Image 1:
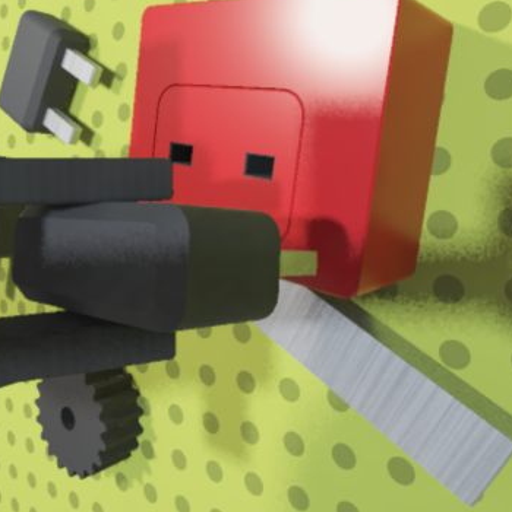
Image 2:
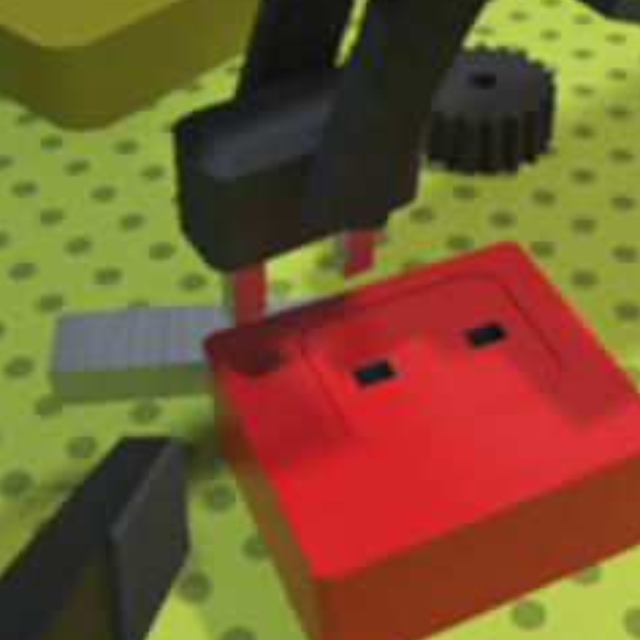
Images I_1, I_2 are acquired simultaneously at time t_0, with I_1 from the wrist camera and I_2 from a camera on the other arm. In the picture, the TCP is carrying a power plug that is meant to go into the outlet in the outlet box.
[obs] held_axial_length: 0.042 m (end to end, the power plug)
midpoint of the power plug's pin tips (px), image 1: (253, 257)
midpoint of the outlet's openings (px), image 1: (217, 159)
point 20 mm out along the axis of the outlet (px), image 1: (153, 157)
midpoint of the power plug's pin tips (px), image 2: (300, 291)
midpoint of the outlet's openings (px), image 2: (430, 353)
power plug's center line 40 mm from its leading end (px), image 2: (304, 110)
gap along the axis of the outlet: 0.76 cm
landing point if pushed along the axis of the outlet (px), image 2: (303, 322)
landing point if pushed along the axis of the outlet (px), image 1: (274, 253)
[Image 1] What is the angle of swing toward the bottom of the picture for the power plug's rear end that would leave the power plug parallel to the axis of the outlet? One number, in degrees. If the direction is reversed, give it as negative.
5.8
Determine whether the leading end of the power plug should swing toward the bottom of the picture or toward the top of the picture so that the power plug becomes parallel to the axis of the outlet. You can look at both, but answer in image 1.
up
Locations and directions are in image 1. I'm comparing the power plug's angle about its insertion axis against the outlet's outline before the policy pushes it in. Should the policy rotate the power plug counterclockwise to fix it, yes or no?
No.
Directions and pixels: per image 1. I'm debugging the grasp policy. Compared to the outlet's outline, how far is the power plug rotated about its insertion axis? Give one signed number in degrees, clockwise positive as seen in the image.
-9.5°
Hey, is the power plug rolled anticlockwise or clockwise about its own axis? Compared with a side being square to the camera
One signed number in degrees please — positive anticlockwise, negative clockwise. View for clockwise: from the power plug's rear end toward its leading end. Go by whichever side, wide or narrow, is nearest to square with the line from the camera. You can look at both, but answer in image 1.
-4.5
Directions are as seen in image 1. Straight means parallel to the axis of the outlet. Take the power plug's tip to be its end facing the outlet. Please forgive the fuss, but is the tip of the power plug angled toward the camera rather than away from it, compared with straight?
Yes
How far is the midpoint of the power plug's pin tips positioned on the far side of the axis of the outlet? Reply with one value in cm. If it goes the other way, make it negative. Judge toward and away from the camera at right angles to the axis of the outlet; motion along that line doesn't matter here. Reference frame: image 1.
-1.31
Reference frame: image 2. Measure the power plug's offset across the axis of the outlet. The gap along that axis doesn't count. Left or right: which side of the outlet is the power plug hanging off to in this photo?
left
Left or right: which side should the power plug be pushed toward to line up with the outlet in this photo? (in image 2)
right
